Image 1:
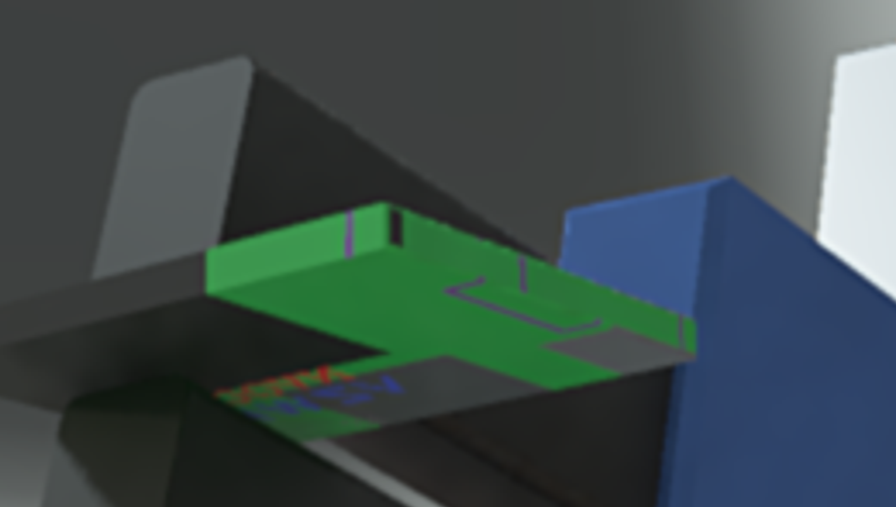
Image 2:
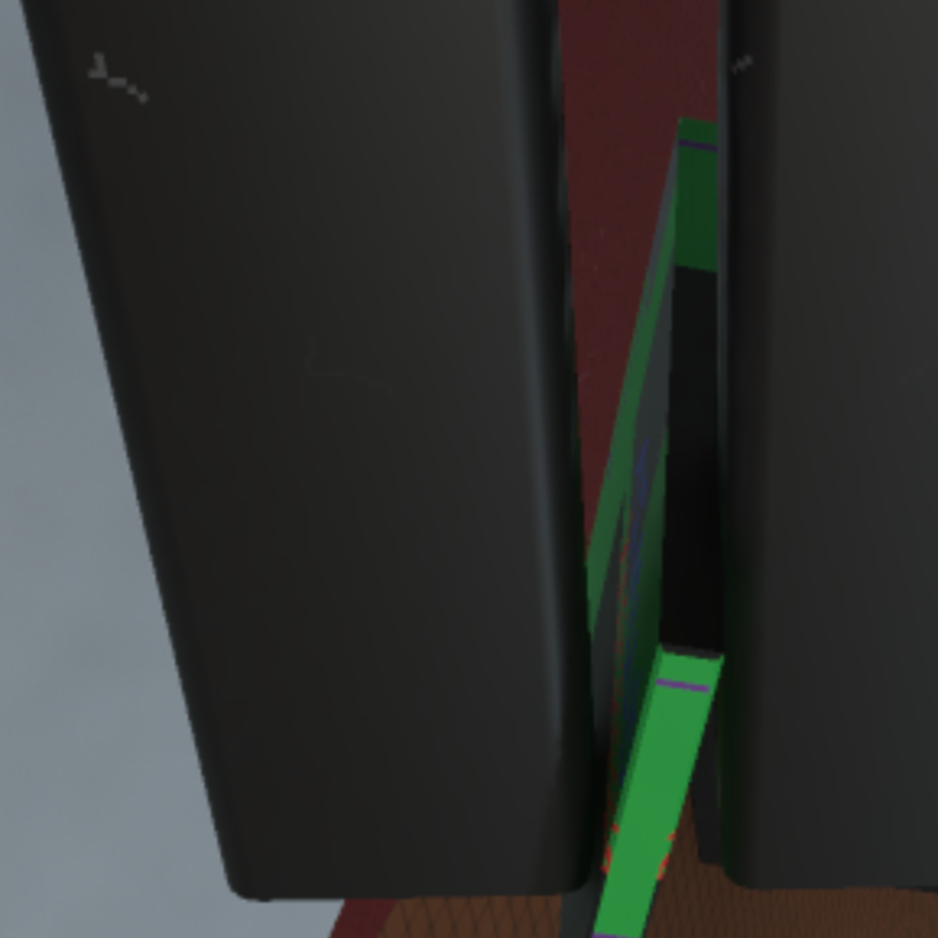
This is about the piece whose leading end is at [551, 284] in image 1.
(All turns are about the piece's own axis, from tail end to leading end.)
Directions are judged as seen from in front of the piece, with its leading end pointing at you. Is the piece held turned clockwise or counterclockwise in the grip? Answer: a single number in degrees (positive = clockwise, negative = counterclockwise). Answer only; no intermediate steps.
-11
